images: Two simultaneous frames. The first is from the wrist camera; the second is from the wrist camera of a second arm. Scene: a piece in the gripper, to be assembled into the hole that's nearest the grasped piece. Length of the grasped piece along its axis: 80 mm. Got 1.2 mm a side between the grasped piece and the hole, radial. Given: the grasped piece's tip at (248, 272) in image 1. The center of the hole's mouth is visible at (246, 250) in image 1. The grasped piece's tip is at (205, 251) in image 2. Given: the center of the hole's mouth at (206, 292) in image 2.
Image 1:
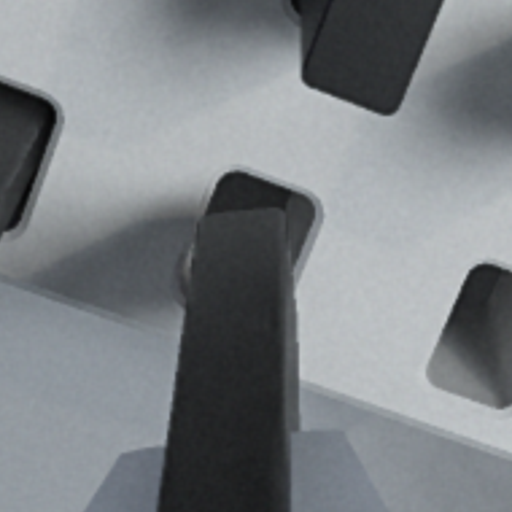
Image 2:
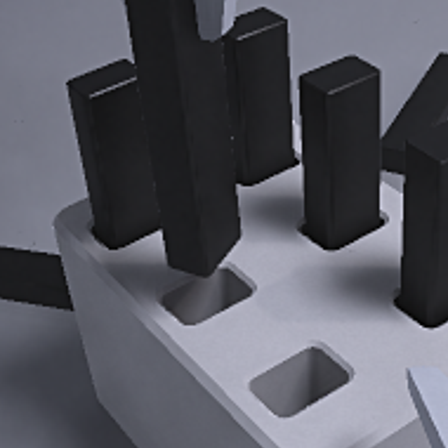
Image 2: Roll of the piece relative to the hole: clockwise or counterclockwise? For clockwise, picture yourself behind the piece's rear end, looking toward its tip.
Counterclockwise

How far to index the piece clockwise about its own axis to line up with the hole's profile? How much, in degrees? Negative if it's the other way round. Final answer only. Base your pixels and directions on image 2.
27

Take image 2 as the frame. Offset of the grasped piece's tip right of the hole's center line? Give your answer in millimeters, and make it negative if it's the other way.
1.0

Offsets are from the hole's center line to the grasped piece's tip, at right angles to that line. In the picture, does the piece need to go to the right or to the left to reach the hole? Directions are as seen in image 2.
It needs to go to the left.

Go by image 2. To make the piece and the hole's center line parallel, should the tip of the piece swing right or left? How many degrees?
0°

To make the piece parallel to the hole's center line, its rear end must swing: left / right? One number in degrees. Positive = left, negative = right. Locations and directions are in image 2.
0

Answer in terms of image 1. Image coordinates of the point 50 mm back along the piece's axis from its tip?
(237, 459)

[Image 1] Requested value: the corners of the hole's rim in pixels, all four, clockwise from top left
(223, 166), (322, 203), (269, 331), (172, 297)

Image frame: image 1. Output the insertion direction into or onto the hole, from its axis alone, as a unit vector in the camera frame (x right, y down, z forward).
[-0.08, -0.31, 0.95]

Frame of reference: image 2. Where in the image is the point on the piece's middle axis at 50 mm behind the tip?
(178, 45)

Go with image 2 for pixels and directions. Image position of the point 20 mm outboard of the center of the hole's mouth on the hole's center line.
(196, 220)

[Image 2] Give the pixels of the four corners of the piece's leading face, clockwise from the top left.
(202, 223), (244, 235), (208, 280), (165, 267)

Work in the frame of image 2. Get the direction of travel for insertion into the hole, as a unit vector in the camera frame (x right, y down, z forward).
[0.04, 0.75, 0.66]

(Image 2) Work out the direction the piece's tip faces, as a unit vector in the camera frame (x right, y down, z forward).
[0.04, 0.74, 0.67]

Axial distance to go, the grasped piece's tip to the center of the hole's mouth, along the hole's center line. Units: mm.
11.3 mm

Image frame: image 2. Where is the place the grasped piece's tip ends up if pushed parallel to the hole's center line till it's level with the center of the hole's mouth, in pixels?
(210, 290)

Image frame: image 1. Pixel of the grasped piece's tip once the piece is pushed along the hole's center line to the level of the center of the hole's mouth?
(250, 243)

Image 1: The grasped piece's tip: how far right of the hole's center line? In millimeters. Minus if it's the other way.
0.4

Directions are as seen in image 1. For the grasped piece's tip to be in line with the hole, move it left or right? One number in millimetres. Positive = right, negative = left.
-0.4

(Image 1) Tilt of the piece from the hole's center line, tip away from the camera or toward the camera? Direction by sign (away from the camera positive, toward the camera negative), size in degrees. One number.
-1
